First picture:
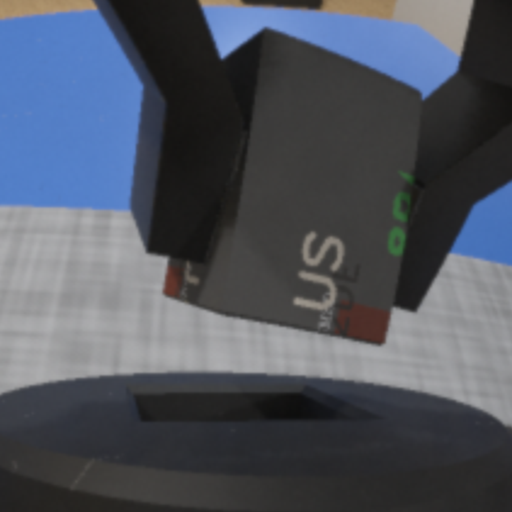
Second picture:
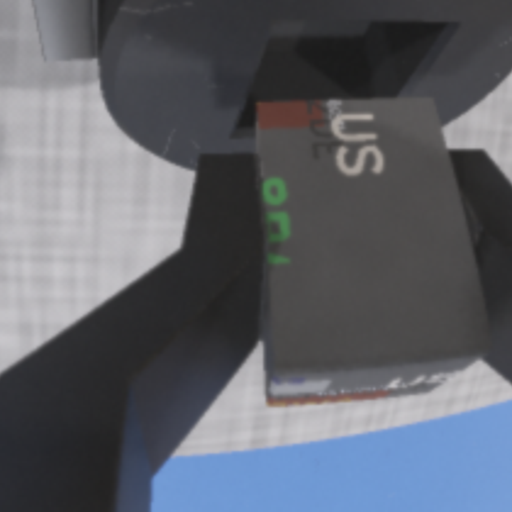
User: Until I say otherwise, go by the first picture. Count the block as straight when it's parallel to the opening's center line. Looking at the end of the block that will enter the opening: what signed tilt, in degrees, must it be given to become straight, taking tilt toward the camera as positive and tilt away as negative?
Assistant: 2°
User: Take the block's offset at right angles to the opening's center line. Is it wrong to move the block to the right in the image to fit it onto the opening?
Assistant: Yes
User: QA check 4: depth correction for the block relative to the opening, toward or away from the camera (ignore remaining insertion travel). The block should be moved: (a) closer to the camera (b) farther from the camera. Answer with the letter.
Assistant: a
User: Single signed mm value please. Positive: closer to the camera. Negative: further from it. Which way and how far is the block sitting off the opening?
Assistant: -1
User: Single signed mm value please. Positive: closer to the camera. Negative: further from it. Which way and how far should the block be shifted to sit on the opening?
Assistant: 1
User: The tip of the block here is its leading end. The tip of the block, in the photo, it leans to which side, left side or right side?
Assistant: left
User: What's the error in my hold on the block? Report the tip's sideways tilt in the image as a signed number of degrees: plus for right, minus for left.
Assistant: -10°
